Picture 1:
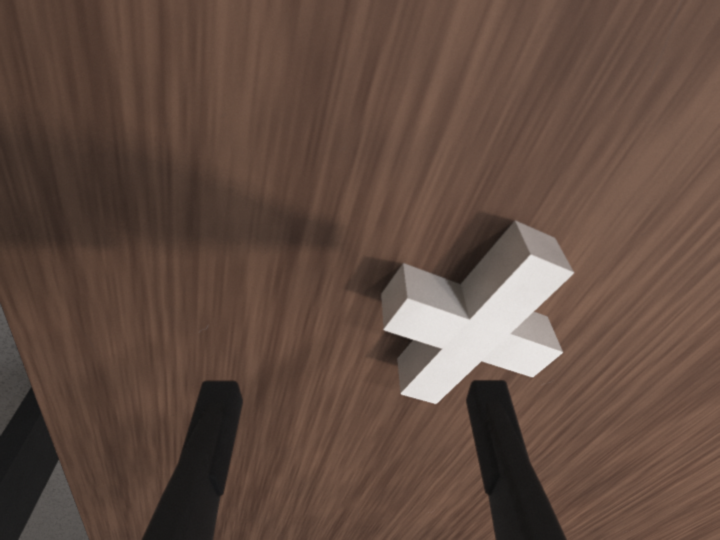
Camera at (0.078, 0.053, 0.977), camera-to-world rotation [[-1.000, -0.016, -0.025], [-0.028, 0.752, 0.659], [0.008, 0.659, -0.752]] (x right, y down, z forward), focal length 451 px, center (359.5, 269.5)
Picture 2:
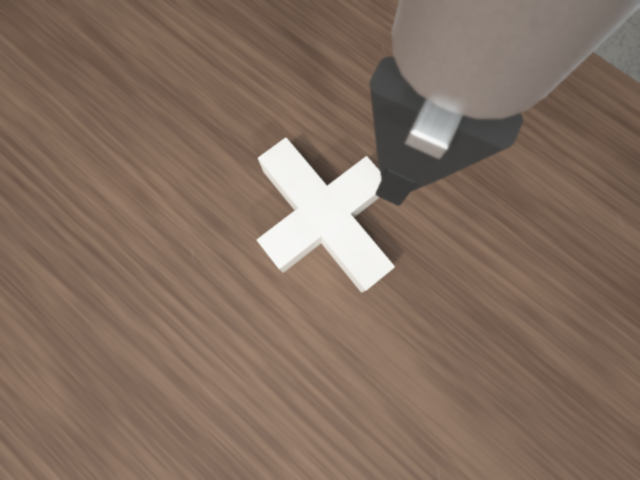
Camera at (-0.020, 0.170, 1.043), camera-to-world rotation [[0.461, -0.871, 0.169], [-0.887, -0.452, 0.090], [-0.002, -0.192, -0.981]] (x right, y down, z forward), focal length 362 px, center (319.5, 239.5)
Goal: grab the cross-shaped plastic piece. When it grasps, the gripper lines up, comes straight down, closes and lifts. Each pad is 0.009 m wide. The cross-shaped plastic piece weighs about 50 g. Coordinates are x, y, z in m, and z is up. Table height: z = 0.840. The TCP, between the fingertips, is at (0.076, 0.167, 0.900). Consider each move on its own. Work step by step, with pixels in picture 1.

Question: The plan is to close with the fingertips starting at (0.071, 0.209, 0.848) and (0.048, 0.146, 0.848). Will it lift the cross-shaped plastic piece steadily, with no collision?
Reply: Open fingertips: (362, 344) and (433, 230)
Their height above the table: 0.008 m
Way in: clear.
The fingers overlap it by 0.012 m from their tips.
Width at the pads: 0.018 m
Once gripped, the pads press on it head-on.
Weight: about 50 g
Center of mass: (471, 322), 0.036 m horizontally from the middle of where it's gripped
The pads can hold that.
Answer: Yes

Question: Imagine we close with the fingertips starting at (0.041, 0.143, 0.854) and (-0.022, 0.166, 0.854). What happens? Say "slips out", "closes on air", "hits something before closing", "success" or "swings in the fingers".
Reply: Open fingertips: (457, 233) and (613, 285)
Their height above the table: 0.014 m
Way in: clear.
The fingers overlap it by 0.006 m from their tips.
Width at the pads: 0.019 m
Once gripped, the pads press on it head-on.
Weight: about 50 g
Center of mass: (471, 322), 0.042 m horizontally from the middle of where it's gripped
The pads can hold that.
Answer: success

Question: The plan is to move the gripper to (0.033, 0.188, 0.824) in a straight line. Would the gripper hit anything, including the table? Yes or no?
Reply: Path of the gripper's tip: (354, 390) to (448, 274)
Height above the table: 0.060 m to -0.016 m
After 0.048 m, a finger hits the cross-shaped plastic piece at (503, 326).
Answer: Yes
